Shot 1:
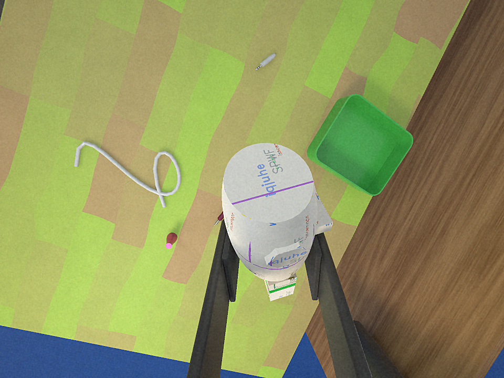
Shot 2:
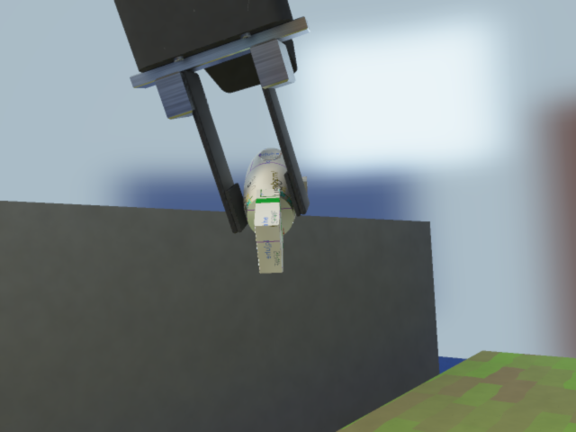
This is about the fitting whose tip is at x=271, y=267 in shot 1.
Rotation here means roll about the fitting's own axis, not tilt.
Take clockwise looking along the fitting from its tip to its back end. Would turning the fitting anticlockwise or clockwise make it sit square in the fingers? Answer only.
anticlockwise
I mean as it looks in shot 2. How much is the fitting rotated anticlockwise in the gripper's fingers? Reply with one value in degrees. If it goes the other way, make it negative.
-16
